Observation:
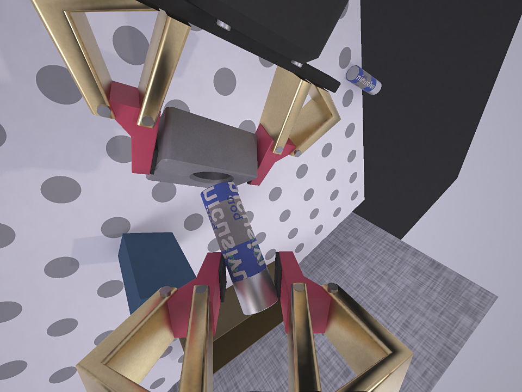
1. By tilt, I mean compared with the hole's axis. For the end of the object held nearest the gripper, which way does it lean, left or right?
right
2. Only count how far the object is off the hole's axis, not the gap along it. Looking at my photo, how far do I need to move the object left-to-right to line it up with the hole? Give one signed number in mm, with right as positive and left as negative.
-3 mm
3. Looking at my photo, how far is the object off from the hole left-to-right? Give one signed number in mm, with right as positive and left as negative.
+3 mm
